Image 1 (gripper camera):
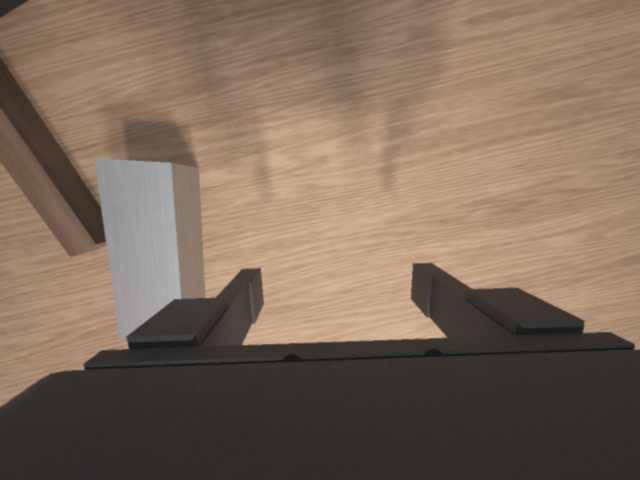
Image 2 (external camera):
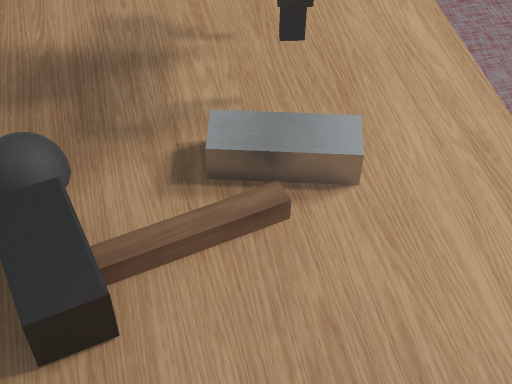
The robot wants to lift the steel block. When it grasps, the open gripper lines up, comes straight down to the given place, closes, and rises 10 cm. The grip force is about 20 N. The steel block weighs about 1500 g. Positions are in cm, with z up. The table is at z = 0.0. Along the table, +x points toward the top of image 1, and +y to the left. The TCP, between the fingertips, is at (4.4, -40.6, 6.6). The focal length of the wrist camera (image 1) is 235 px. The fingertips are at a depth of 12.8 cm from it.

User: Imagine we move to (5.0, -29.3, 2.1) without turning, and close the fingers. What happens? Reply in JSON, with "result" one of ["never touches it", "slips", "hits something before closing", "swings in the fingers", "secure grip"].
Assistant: {"result": "secure grip"}

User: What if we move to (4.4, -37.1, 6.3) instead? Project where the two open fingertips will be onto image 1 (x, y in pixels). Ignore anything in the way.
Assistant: (200, 284) and (346, 279)

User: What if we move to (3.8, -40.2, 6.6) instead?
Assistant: (255, 296) and (402, 291)
